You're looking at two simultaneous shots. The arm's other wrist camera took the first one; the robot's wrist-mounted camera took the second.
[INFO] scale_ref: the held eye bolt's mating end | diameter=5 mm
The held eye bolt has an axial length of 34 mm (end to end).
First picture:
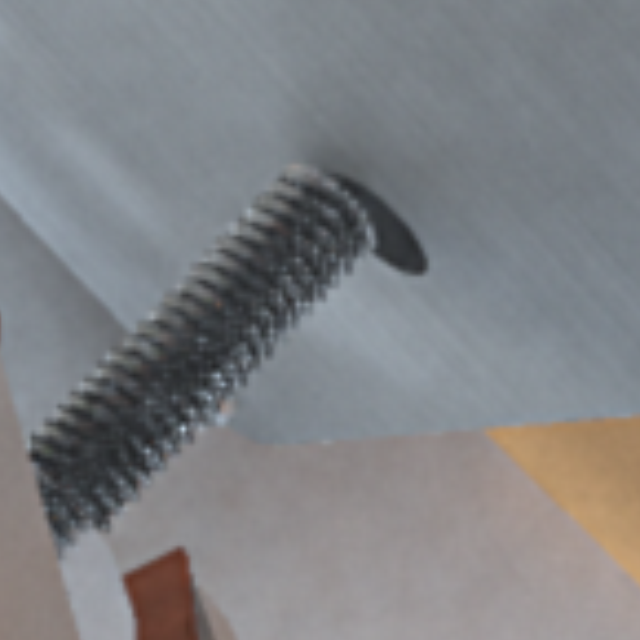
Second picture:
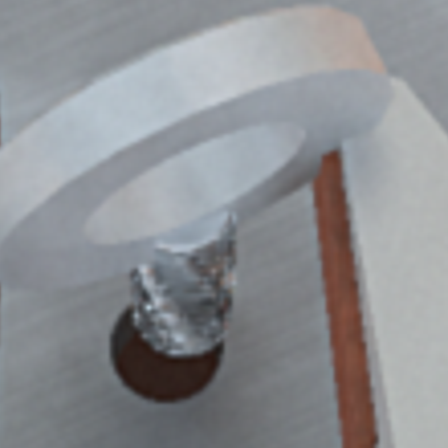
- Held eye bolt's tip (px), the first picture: [333, 203]
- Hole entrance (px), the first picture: [373, 224]
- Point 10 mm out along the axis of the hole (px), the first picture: [206, 400]
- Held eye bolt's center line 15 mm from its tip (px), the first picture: [82, 468]
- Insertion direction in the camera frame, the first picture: [0.68, -0.70, 0.22]
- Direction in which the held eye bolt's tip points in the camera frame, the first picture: [0.68, -0.70, 0.21]
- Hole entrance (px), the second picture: [166, 346]
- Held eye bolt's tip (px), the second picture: [183, 308]
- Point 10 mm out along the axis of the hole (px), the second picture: [164, 295]
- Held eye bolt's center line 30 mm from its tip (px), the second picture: [177, 113]
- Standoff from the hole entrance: 0.2 mm
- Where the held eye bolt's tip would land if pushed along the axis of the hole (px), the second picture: [183, 309]
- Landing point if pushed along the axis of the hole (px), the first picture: [336, 200]
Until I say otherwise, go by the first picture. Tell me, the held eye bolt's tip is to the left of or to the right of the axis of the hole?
Left
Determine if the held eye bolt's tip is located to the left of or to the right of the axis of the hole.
Left
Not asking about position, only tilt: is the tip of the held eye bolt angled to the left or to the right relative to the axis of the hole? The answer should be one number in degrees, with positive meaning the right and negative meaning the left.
0
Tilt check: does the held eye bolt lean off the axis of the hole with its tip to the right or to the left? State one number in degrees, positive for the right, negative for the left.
0
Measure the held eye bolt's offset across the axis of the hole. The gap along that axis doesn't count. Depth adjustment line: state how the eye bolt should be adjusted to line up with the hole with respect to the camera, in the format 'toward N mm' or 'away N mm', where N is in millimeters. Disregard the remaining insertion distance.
toward 1.1 mm
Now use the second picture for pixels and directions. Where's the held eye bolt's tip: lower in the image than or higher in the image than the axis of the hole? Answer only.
Higher
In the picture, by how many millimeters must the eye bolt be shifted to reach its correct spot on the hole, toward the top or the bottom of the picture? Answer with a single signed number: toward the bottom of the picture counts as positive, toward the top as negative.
+1.9 mm
